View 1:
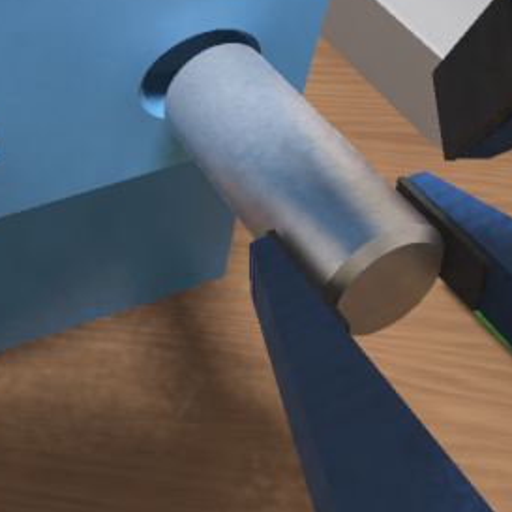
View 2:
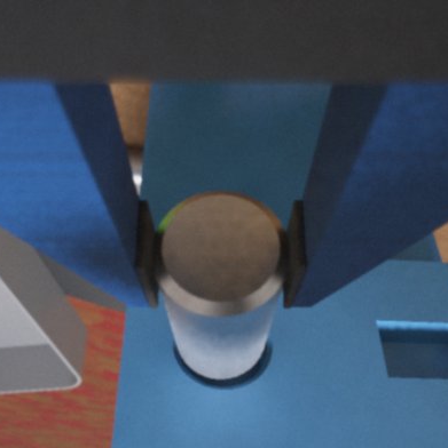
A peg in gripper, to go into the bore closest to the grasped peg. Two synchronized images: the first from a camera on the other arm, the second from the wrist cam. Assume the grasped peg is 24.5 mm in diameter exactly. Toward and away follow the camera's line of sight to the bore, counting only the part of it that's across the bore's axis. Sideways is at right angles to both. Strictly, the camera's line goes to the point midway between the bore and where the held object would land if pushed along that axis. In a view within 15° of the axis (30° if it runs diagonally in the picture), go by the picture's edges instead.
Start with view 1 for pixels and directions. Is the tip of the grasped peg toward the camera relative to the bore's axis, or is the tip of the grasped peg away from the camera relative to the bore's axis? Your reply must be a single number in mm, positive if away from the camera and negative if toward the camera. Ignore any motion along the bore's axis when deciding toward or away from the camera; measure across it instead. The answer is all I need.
0
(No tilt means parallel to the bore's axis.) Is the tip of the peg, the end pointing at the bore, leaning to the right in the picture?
No
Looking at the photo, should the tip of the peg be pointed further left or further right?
It should be pointed further right.
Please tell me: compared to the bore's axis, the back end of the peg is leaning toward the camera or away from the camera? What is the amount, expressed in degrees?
12° toward
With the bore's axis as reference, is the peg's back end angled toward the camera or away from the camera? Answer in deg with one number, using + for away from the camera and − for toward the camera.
-12
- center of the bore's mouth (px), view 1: (200, 76)
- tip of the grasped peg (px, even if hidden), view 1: (211, 88)
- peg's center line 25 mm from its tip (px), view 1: (273, 158)
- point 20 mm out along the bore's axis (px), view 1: (238, 148)
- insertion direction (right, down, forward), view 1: [-0.33, -0.75, 0.57]
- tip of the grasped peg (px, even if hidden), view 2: (220, 336)
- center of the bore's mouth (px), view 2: (222, 343)
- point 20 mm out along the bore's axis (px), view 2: (229, 304)
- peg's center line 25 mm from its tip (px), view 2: (220, 308)
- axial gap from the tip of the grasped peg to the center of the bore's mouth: 4 mm
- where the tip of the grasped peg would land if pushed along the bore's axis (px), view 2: (219, 343)
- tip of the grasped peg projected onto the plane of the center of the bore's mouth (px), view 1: (204, 75)
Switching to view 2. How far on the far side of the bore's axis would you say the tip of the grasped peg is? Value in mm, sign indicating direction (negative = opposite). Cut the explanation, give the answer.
0
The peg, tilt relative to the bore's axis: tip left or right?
right
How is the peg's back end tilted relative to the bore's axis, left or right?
left
